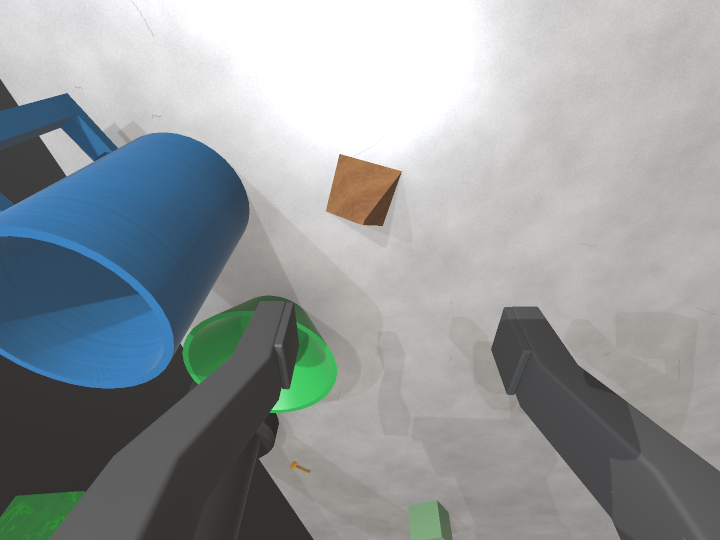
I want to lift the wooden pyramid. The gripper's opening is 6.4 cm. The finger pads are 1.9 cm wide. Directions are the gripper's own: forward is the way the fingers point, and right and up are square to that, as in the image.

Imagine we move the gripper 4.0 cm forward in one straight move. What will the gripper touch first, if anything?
Nothing

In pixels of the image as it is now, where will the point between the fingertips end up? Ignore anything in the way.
(390, 257)

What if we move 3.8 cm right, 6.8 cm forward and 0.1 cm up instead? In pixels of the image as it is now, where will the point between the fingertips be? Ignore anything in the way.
(469, 224)

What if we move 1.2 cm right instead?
(434, 327)

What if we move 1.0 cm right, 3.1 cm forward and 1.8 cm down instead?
(414, 305)

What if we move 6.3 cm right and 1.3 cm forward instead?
(576, 303)
